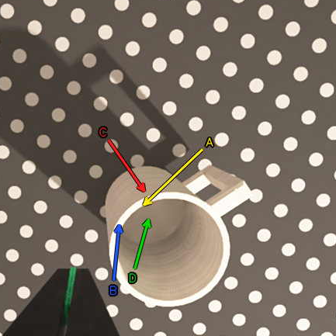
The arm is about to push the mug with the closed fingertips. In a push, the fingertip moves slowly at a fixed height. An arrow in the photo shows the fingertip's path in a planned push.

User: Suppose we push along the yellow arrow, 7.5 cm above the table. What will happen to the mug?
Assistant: It slides, and turns counterclockwise by about 30° (seen from above).
